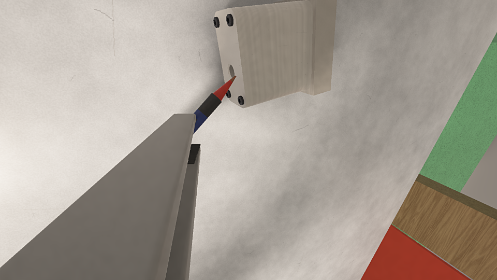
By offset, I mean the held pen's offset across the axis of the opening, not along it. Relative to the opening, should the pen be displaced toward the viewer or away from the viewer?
Away from the viewer

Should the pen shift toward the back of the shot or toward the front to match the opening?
Toward the back

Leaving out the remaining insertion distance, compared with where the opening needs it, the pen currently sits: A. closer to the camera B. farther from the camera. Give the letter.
A

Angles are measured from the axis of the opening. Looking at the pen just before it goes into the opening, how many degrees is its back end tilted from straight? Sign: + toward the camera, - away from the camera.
-7°

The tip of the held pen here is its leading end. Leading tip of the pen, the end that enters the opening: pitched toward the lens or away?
Toward the lens

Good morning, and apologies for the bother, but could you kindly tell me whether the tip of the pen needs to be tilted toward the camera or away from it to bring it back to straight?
Away

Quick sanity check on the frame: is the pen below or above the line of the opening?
Below

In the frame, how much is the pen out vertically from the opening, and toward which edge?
2.7 mm, toward the bottom edge

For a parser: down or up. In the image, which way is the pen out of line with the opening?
down

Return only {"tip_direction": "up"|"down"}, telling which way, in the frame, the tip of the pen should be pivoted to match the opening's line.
{"tip_direction": "down"}

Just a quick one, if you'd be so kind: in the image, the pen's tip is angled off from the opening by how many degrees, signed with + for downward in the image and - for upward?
-33°

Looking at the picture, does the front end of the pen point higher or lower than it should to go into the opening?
higher
